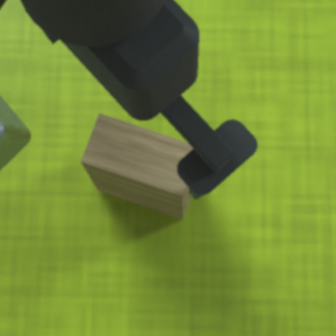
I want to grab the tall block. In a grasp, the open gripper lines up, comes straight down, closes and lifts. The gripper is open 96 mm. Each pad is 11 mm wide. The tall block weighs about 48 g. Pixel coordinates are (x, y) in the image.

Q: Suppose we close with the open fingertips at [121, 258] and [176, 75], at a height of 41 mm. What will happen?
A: It's held firmly, and lifts cleanly.
